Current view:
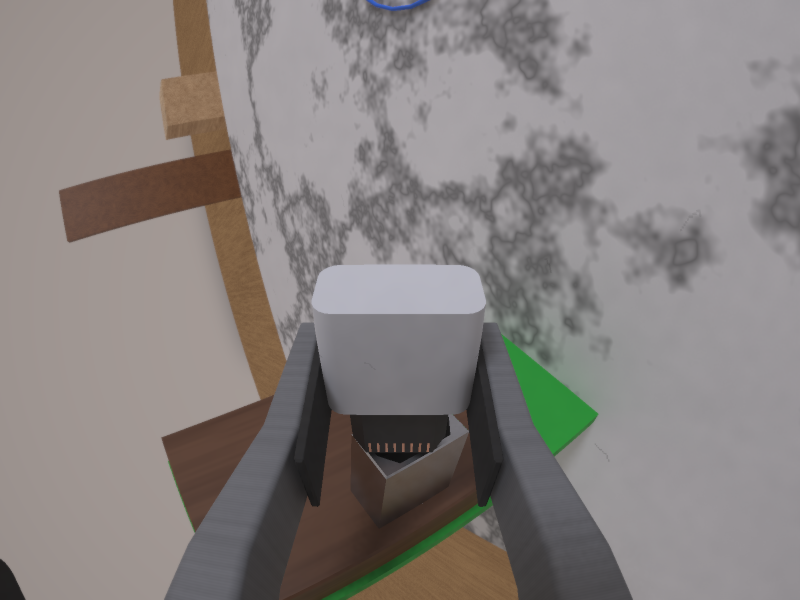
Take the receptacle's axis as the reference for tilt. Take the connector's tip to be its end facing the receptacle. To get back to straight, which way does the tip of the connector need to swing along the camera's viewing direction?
Toward the camera

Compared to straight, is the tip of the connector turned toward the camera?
No

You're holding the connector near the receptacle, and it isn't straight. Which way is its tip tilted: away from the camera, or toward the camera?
away

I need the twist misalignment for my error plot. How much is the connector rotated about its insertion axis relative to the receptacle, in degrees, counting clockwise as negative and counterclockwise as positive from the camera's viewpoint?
-36°

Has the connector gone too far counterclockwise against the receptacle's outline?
No

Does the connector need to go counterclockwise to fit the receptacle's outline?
Yes

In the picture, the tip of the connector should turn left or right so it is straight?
left

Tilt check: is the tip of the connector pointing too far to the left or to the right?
right

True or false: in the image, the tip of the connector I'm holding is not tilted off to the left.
True

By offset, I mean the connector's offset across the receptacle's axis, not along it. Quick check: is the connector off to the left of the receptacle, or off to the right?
It's off to the left.

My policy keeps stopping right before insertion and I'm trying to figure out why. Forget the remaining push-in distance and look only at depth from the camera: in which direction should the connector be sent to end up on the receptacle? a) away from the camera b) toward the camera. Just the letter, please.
a

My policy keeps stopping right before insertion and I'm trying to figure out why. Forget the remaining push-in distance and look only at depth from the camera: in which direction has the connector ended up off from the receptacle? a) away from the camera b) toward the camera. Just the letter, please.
b
